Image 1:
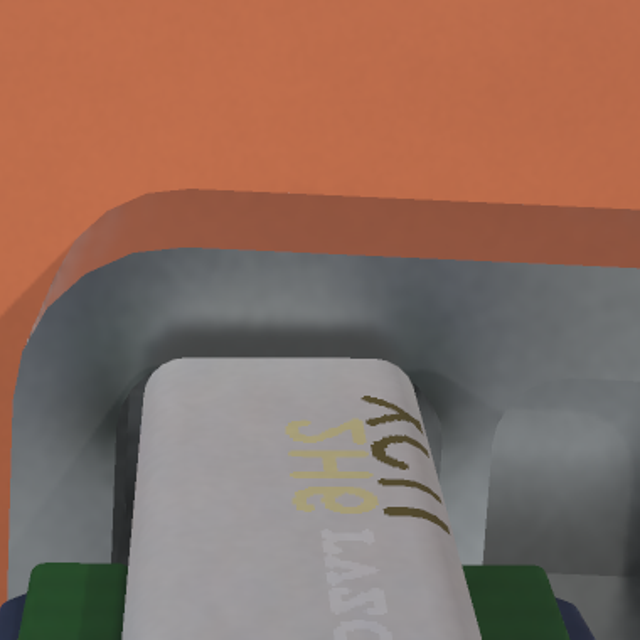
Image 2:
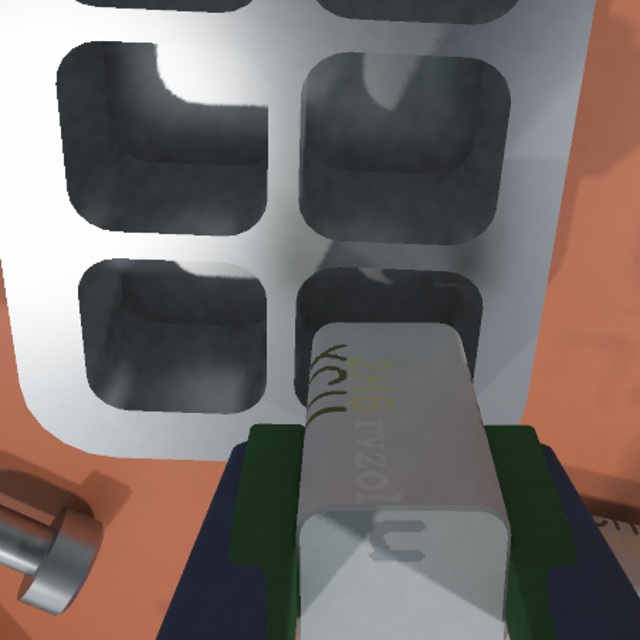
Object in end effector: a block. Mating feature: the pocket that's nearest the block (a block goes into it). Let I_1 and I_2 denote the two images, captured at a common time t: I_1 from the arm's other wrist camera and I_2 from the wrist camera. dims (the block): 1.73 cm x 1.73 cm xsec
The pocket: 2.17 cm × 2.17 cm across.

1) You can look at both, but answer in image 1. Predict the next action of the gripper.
Swing the block's tail end 9 deg to the near side, pivoting on its leading end. Roll it 2 deg clockwise, as seen from its tail end. Move the block 4 mm to the far side. Then push it straight in.

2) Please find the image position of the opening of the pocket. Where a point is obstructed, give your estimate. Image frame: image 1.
(274, 521)

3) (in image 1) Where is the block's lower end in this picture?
(277, 477)

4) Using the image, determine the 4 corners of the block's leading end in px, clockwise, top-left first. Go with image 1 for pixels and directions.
(143, 355), (416, 356), (404, 593), (145, 592)

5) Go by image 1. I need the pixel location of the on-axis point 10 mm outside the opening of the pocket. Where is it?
(280, 582)

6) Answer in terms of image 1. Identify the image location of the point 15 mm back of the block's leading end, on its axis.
(287, 606)

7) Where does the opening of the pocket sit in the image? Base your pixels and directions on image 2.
(386, 347)

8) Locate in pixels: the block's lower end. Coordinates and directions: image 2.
(386, 388)

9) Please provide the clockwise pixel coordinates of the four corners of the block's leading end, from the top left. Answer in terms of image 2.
(312, 321), (462, 321), (456, 451), (313, 451)

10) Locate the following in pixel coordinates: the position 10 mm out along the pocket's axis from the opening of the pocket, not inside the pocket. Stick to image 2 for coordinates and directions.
(389, 401)

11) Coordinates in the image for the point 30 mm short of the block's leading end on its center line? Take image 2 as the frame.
(399, 560)

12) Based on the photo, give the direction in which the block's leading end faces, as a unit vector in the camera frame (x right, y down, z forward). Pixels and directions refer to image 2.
[0.00, -0.32, 0.95]

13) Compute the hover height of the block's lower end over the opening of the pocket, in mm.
3 mm

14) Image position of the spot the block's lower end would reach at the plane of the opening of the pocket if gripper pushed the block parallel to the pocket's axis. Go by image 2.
(385, 375)

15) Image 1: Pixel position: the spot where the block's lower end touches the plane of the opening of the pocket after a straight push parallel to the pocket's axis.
(275, 464)

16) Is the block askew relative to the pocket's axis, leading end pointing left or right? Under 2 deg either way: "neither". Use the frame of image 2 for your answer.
neither

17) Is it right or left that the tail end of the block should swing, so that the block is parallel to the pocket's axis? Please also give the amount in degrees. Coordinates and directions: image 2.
Left, 1 deg

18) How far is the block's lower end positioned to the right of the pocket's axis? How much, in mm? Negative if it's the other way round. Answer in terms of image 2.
0

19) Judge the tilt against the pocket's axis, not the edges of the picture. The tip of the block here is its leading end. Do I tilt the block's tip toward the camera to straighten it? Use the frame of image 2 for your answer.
Yes.

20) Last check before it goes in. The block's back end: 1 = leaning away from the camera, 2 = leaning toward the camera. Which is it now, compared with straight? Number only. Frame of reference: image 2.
2
